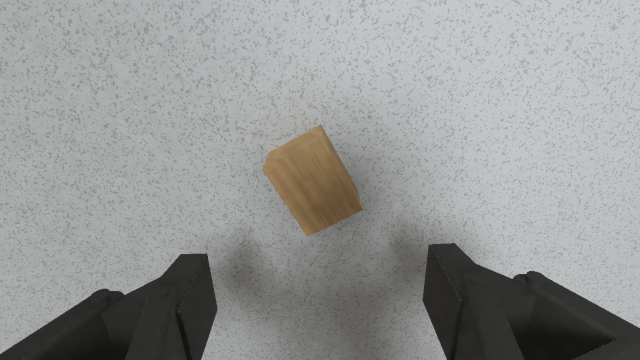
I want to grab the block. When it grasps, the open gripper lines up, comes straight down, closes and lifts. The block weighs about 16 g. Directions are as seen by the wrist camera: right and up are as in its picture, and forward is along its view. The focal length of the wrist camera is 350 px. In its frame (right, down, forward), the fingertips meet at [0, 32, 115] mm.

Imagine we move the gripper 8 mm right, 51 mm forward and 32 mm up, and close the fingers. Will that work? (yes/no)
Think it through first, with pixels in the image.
Open fingertips: [262, 182] and [410, 176]
Their height above the table: 12 mm
Way in: clear.
The fingers overlap it by 11 mm from their tips.
Width at the pads: 35 mm
Once gripped, the pads press on it head-on.
Weight: about 16 g
Center of mass: [314, 180], 0 mm horizontally from the middle of where it's gripped
The pads can hold that.
Answer: yes
